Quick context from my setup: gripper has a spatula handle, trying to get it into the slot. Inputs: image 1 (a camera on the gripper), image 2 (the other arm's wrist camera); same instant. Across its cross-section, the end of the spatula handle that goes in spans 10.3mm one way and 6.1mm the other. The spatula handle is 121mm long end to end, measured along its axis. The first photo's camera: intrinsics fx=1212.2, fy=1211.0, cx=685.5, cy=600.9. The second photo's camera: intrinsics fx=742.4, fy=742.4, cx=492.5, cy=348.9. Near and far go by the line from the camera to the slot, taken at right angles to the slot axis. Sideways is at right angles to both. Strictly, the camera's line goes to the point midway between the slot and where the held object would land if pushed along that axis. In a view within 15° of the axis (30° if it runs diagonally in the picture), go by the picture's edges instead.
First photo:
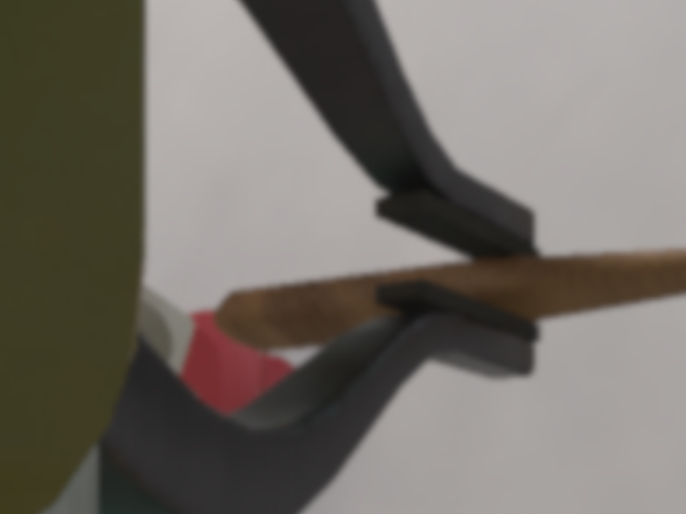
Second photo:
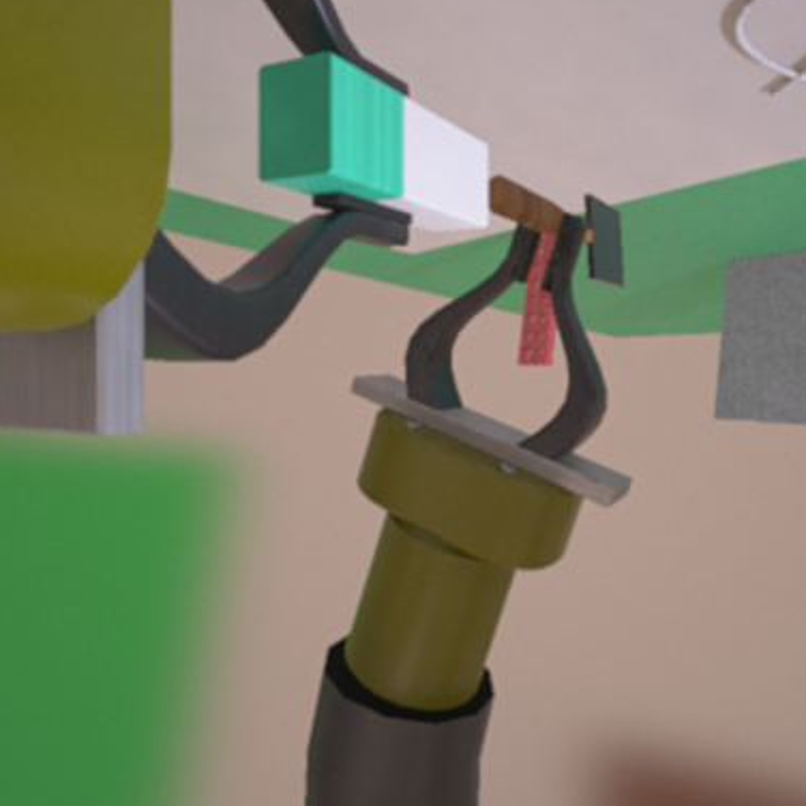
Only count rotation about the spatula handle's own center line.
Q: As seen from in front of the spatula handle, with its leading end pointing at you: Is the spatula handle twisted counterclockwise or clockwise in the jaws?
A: counterclockwise

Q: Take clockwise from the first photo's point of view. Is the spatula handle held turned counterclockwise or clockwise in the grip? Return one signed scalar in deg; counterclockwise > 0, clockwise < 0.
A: -22

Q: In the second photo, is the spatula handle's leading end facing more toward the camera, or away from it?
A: toward
